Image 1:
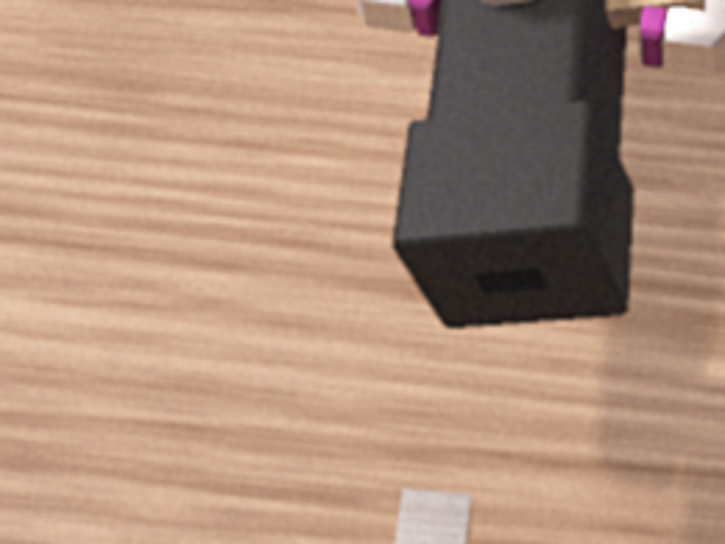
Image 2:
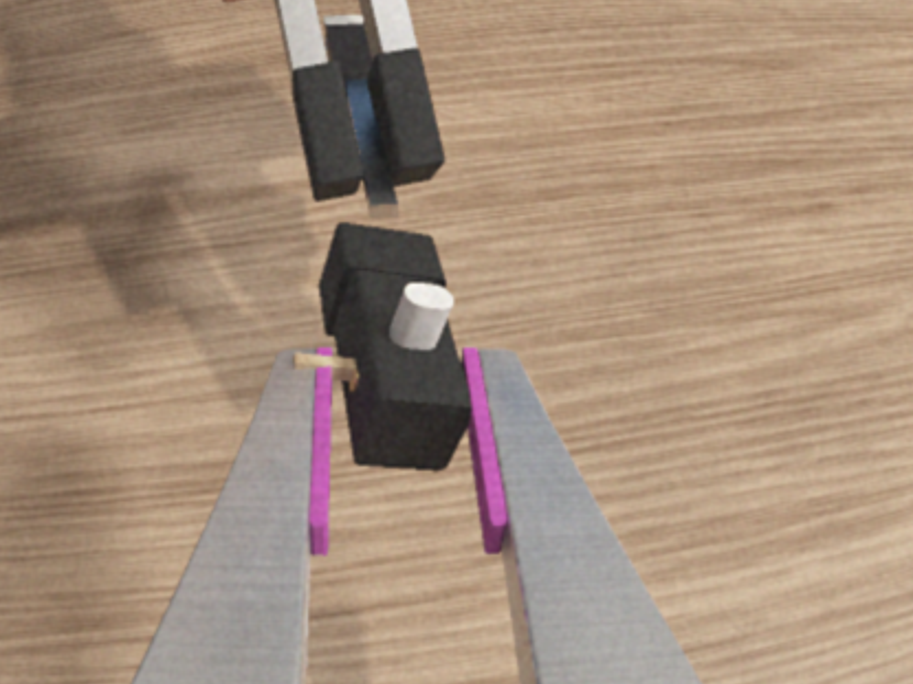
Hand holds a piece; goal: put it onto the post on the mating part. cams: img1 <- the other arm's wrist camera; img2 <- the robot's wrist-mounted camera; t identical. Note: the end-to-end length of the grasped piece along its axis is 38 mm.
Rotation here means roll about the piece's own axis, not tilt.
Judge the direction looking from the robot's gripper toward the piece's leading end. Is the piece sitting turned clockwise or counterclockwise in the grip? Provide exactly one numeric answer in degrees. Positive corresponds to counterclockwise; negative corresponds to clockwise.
-15
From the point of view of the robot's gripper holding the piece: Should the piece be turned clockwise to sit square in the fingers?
No
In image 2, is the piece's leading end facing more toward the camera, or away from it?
Away
